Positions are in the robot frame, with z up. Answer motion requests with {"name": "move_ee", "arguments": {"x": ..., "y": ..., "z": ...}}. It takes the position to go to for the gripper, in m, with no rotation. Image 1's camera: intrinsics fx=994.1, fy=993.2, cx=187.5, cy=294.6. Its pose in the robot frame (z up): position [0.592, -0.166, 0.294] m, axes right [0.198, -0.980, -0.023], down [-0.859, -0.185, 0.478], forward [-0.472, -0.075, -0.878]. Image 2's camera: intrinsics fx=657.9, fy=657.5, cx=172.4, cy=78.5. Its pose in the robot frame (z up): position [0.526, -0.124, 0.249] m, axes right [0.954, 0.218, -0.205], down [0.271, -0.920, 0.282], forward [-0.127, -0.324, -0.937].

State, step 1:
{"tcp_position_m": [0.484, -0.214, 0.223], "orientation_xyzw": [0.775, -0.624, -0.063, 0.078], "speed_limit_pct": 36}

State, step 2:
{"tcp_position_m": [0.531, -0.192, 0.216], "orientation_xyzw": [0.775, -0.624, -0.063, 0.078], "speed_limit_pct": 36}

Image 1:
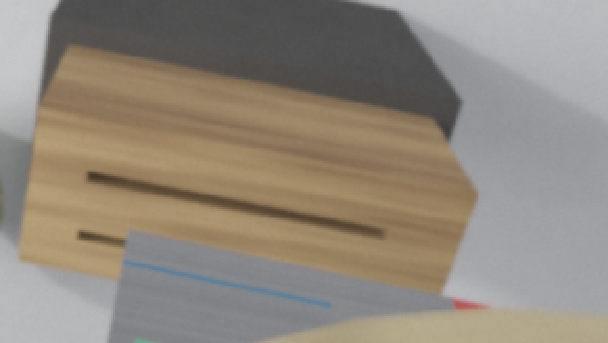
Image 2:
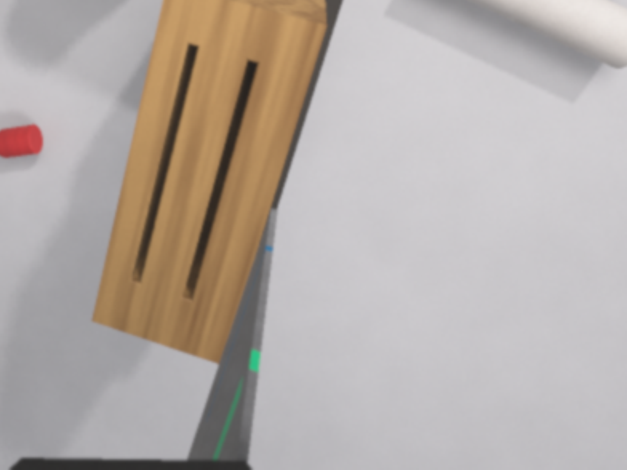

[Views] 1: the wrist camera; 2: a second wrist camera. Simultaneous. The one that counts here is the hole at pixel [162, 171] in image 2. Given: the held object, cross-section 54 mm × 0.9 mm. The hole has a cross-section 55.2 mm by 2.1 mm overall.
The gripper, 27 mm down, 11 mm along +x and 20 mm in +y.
{"name": "move_ee", "arguments": {"x": 0.542, "y": -0.172, "z": 0.189}}

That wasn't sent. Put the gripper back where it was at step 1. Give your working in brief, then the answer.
Now at [0.531, -0.192, 0.216]
Move by [-0.047, -0.022, 0.007]
x: 0.531 - 0.047 = 0.484
y: -0.192 - 0.022 = -0.214
z: 0.216 + 0.007 = 0.223
=> {"name": "move_ee", "arguments": {"x": 0.484, "y": -0.214, "z": 0.223}}

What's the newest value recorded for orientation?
[0.775, -0.624, -0.063, 0.078]

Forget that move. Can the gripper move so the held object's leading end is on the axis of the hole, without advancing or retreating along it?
{"name": "move_ee", "arguments": {"x": 0.511, "y": -0.184, "z": 0.216}}
